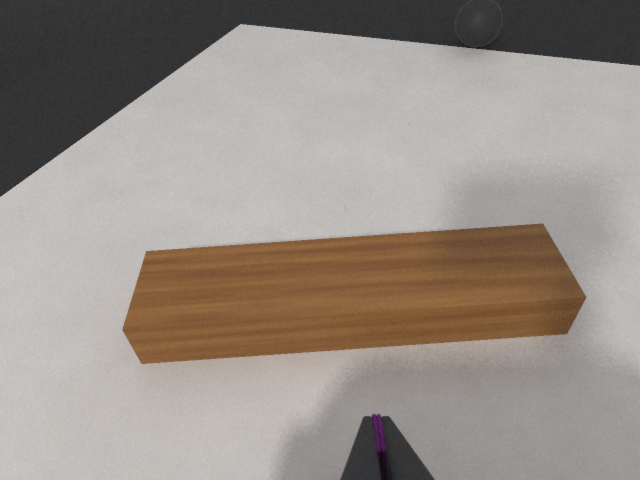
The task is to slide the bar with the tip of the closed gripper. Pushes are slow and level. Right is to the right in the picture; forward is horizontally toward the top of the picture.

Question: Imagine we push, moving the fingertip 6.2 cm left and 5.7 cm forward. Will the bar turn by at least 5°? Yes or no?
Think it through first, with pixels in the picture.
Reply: The push goes from (376, 428) to (219, 300).
In the picture, it goes mostly left.
The center of mass is at (349, 291). Projected to the push's height, it's at (349, 279).
The push's line passes below the center of mass.
Pushing left, below the center of mass, turns it clockwise.
Answer: Yes

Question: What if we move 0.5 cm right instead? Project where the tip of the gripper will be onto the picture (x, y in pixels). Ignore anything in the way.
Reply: (392, 428)

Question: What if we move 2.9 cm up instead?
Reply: (379, 384)

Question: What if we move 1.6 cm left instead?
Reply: (328, 429)

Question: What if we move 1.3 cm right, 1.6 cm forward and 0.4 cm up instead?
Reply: (410, 378)

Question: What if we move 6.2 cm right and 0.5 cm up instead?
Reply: (567, 417)

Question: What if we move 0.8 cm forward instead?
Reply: (374, 407)
